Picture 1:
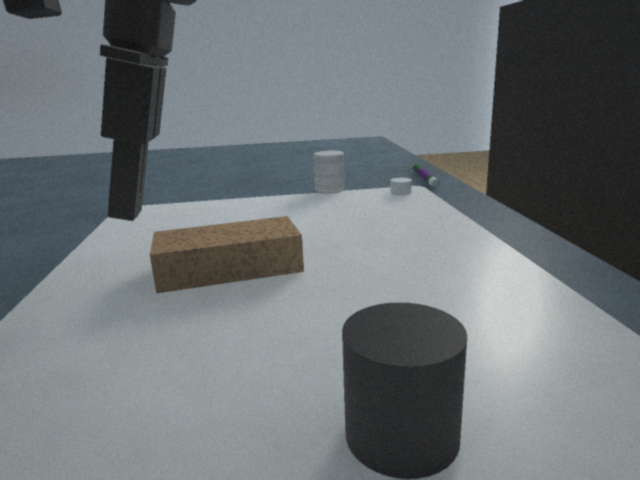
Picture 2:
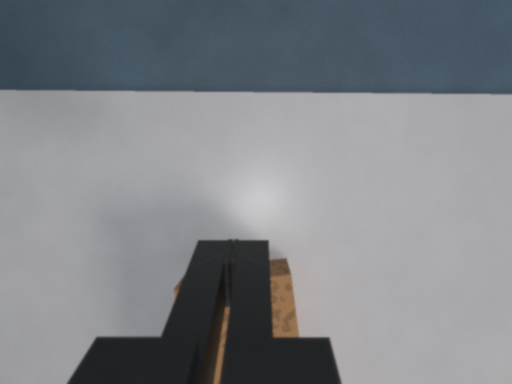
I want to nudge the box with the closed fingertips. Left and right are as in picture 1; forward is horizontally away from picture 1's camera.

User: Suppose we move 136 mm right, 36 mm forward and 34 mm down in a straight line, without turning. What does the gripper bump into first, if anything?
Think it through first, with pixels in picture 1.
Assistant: Path of the gripper's tip: (125, 214) to (324, 235)
Height above the table: 49 mm to 15 mm
After 80 mm, a finger hits the box at (252, 228).
Answer: The box
